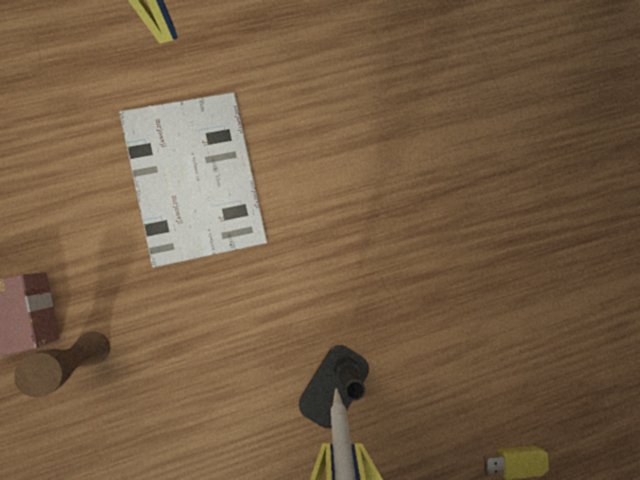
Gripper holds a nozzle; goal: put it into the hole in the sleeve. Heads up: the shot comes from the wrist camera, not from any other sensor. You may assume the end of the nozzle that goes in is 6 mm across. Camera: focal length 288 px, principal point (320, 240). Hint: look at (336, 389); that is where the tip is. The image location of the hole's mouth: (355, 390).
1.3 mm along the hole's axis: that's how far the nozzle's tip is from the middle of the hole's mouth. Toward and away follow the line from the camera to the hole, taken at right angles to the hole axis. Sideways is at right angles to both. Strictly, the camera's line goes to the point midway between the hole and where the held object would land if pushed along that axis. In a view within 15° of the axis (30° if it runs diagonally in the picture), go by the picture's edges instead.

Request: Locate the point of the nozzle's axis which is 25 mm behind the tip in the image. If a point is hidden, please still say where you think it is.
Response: (339, 417)
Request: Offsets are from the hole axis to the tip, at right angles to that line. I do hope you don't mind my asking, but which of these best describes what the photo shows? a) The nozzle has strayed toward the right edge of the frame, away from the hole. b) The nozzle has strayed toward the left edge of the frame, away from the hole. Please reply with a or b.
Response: b
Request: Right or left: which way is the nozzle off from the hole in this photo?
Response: It's off to the left.
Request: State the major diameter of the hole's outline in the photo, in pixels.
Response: 17
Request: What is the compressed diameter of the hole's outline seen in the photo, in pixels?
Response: 16
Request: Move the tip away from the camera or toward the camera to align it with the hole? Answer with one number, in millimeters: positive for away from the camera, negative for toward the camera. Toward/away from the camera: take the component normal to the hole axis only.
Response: 5.2
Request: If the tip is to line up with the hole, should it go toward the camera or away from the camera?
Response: away
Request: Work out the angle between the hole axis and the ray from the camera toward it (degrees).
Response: 28
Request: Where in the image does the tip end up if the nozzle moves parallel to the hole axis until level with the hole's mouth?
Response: (336, 388)
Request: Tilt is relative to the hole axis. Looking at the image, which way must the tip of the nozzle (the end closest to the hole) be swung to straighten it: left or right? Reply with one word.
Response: left
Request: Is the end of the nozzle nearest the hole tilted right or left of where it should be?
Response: right
